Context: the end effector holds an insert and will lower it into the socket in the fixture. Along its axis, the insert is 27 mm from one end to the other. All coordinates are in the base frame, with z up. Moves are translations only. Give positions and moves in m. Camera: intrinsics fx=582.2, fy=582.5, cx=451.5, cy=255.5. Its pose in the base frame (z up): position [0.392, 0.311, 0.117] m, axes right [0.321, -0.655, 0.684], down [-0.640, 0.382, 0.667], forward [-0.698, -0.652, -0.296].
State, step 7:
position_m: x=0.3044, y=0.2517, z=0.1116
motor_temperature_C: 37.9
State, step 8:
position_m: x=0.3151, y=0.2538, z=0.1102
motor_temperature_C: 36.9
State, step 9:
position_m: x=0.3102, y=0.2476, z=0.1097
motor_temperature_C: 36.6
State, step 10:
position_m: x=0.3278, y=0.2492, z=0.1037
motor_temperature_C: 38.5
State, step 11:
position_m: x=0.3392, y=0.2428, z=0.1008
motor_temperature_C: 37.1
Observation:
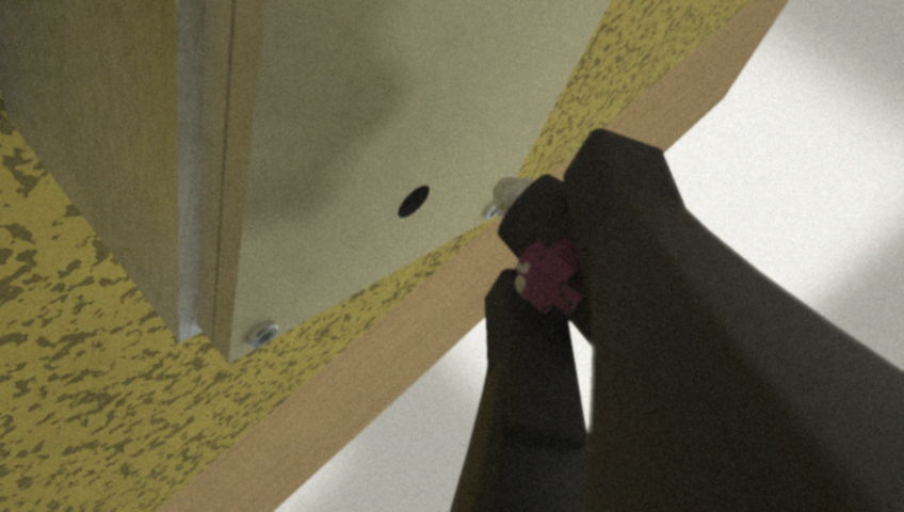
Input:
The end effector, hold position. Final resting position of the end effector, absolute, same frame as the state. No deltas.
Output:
x=0.3392, y=0.2428, z=0.1008

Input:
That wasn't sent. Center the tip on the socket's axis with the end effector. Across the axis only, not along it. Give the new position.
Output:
x=0.3212, y=0.2401, z=0.1008

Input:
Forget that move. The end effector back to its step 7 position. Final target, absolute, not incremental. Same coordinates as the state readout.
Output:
x=0.3044, y=0.2517, z=0.1116
